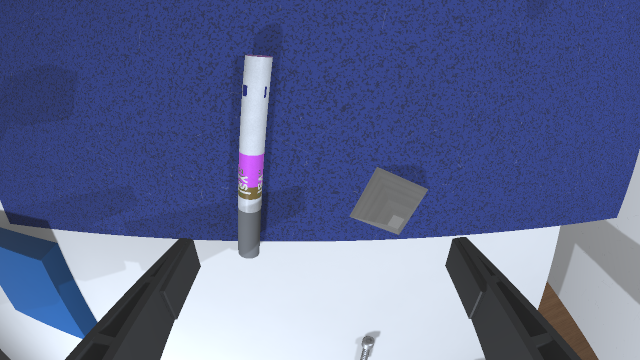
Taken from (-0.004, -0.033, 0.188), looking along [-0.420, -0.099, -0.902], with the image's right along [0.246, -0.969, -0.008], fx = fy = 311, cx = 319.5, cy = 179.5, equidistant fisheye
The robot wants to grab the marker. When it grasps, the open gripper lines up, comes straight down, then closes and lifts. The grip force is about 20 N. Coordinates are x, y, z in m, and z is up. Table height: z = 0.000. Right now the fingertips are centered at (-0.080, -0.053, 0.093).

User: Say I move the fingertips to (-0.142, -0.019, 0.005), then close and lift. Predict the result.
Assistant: It's held firmly, and lifts cleanly.

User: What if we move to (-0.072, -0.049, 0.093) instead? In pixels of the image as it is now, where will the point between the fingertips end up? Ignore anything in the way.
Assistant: (318, 238)

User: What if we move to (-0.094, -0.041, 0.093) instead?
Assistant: (287, 276)

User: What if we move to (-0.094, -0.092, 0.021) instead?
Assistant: (377, 211)

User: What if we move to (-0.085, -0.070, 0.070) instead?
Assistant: (355, 239)

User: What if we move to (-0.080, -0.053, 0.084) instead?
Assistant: (322, 242)

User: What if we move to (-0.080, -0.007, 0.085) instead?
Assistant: (215, 218)
